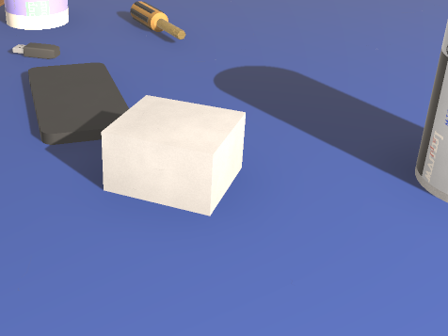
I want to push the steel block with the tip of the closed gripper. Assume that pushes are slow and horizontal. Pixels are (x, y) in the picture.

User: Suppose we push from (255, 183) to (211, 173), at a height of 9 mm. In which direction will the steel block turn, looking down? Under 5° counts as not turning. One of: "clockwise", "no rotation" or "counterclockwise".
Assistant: no rotation

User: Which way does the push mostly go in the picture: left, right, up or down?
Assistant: left
